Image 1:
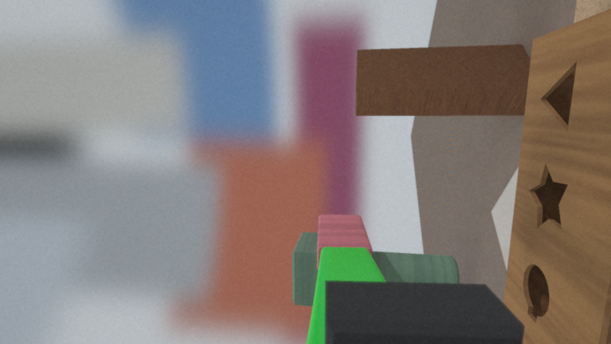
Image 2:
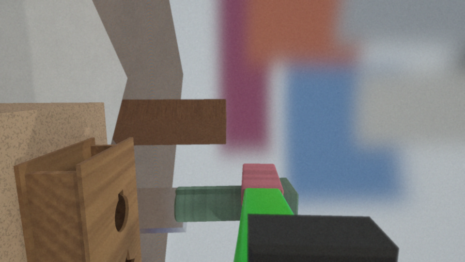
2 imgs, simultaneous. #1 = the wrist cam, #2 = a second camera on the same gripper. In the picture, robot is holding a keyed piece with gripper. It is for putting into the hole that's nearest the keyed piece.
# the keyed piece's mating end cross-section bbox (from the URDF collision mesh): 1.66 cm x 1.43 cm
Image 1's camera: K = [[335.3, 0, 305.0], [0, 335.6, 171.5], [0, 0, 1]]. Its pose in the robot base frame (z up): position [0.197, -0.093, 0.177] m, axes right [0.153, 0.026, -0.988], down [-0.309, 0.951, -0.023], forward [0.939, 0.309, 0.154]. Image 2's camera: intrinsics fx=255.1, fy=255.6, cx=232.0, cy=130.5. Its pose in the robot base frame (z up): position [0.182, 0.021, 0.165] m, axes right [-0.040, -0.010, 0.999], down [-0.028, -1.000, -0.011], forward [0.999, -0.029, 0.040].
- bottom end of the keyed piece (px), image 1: [454, 276]
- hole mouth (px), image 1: [535, 289]
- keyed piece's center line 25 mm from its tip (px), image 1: [382, 271]
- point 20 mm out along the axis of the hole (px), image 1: [470, 285]
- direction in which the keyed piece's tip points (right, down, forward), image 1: [0.99, 0.02, -0.15]
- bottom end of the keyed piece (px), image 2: [176, 206]
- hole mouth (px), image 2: [122, 213]
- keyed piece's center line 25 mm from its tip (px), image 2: [227, 205]
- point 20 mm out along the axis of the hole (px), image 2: [166, 212]
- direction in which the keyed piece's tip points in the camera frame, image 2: [-1.00, 0.01, -0.04]
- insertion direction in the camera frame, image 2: [-1.00, 0.01, -0.04]
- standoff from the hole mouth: 23.8 mm
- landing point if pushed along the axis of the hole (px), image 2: [126, 207]
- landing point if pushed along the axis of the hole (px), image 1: [527, 281]
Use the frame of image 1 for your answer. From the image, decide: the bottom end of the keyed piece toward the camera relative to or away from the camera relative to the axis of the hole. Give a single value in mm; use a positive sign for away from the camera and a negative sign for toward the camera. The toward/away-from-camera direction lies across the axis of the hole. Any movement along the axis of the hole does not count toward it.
+4.9
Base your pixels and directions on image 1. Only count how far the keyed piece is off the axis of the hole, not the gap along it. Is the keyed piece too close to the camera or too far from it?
Too far
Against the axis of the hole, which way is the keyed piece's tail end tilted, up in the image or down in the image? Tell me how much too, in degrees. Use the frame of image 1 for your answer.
0°
